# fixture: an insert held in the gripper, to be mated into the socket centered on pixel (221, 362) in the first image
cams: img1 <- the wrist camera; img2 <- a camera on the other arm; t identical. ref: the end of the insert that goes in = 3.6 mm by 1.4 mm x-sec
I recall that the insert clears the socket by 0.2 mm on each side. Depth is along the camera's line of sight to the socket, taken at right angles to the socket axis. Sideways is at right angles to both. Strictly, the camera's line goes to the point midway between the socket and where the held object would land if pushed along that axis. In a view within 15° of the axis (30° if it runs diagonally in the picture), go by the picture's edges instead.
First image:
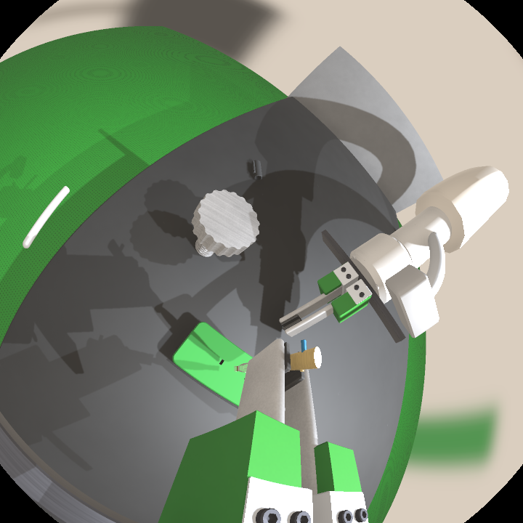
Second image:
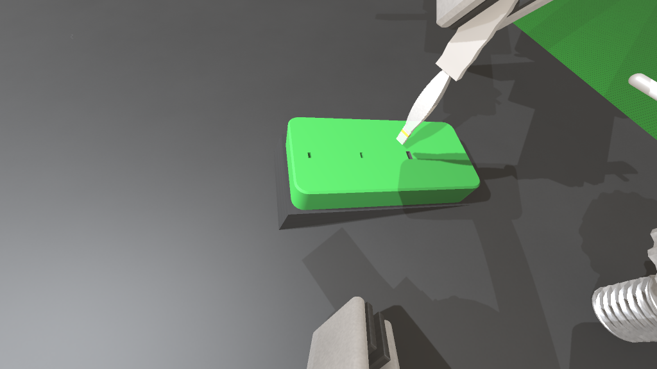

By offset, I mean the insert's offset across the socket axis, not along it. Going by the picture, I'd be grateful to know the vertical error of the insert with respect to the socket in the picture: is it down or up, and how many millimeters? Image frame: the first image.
Down, 4.7 mm

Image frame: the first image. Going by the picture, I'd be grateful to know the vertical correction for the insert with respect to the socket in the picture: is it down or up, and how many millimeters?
Up, 4.7 mm

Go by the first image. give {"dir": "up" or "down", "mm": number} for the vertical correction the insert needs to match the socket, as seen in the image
{"dir": "up", "mm": 4.7}

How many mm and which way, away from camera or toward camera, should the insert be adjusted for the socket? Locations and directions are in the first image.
7.1 mm toward the camera.

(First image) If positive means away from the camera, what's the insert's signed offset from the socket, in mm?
+7.1 mm

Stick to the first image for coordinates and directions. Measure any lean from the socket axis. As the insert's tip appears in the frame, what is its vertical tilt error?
Tip tilted down

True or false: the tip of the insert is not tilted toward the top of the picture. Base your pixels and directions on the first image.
True

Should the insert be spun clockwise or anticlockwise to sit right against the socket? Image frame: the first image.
clockwise

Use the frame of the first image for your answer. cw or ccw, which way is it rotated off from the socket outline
ccw

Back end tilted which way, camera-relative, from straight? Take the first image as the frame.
Away from the camera.

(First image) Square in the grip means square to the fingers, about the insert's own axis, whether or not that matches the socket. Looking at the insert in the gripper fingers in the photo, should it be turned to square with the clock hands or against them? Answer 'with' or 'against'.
with
